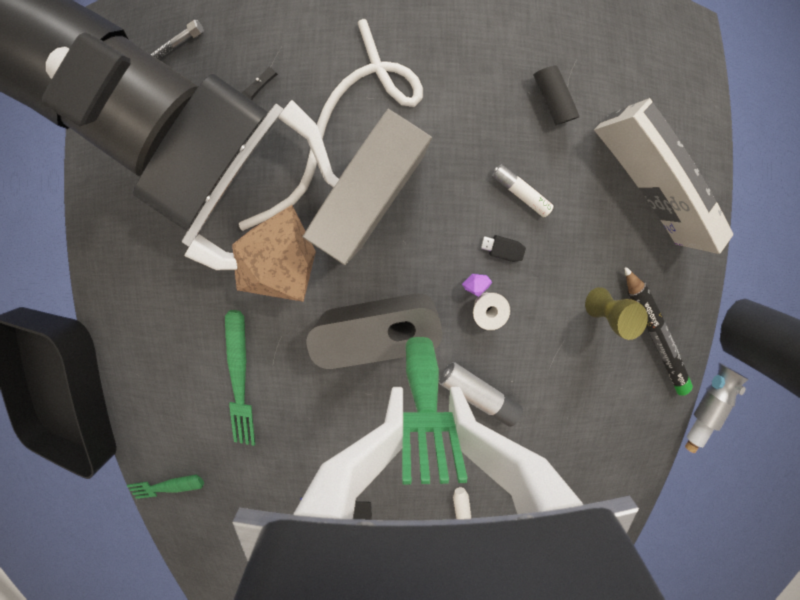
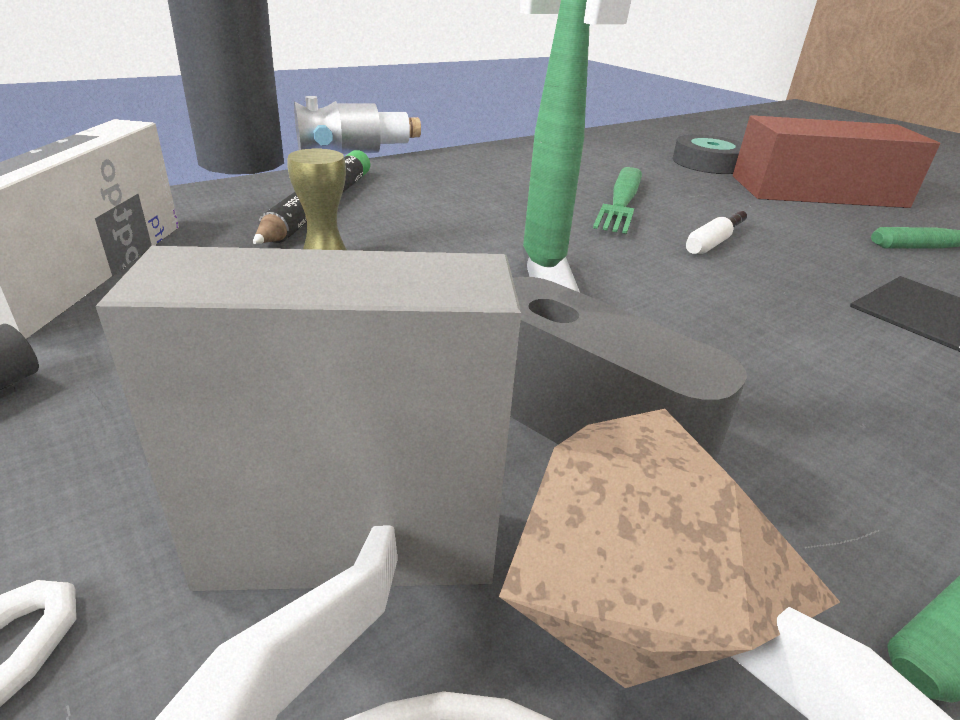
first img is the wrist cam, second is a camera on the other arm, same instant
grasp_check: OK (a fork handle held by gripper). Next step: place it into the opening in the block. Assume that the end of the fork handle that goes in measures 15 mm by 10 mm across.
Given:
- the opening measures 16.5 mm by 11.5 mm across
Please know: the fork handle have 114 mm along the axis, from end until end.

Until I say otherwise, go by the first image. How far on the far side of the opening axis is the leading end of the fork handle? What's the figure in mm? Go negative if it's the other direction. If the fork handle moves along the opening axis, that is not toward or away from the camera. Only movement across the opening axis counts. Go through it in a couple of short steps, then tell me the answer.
The first image: leading end at (419, 343), opening at (401, 331)
The second image: leading end at (543, 261), opening at (553, 310)
Let g be the gap along the axis, d the offset away from the first image's camera, and s the offset to the right in the first image
s ≈ 9.5 mm
In the first image it looks 6.6 mm out along the axis: 0.32 g + 0.94 d - 0.06 s = 6.6
In the second image it looks 14.6 mm out along the axis: 0.88 g + 0.37 d + 0.3 s = 14.6
Solving: g = 11.8 mm, d = 3.6 mm
Answer: 3.6

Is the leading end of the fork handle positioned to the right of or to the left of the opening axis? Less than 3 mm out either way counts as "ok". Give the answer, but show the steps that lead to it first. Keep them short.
Leading end at (419, 343), opening at (401, 331)
Gap along the axis ≈ 11.9 mm
Pushed straight in, it lands at (418, 336)
Its miss has a component of 16.3 px to the right
Scale that way ≈ 1.72 px/mm
Offset = 16.3 / 1.72 = 9.5 mm
Answer: right

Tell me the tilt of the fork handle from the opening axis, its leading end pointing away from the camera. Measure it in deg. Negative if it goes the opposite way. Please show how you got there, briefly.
Leading end at (419, 343)
50 mm back along its center line: (423, 383)
If it were straight, that would be at (423, 383)
The difference has a component of 0.0 px further from the camera
At about 2.05 px/mm, that's 0.0 / 2.05 = 0.0 mm
Its back end leans asin(0.0 / 50) = 0° that way
Answer: 0

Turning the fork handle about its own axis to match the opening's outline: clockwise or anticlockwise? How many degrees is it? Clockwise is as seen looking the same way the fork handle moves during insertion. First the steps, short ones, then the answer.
Across its leading end, its midline runs from (410, 343) to (427, 343)
Matched to the opening, that would run from (411, 344) to (427, 341)
So it's rolled about 11° clockwise
Answer: anticlockwise, 11°
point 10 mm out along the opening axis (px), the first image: (401, 337)
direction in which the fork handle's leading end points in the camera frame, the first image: [0.01, -0.24, 0.97]
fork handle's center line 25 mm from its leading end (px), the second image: (553, 180)
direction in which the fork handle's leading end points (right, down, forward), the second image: [-0.06, 0.83, 0.55]
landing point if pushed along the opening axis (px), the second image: (539, 295)
